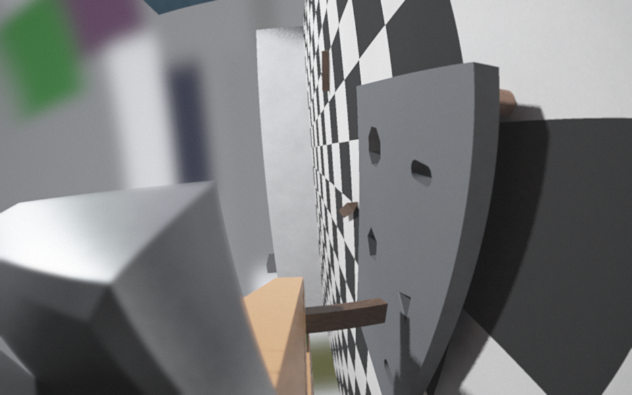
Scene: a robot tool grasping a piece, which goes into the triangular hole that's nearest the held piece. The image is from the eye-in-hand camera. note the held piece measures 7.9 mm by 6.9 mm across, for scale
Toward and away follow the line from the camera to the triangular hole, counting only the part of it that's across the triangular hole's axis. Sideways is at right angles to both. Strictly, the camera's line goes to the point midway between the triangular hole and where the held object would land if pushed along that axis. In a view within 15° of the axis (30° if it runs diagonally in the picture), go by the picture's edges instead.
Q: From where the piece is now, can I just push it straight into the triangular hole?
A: Yes. It's lined up and straight, so guide it straight in.
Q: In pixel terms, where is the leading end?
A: (384, 307)
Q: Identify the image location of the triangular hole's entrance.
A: (404, 304)
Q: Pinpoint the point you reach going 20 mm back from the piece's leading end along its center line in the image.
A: (313, 317)
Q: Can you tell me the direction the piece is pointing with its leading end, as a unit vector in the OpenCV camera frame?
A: [0.99, -0.09, 0.06]
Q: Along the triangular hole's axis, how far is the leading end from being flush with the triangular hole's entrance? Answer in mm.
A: 6.2 mm
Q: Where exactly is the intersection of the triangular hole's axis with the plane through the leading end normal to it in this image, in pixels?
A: (384, 307)
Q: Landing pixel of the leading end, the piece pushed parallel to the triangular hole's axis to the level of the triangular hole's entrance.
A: (404, 304)
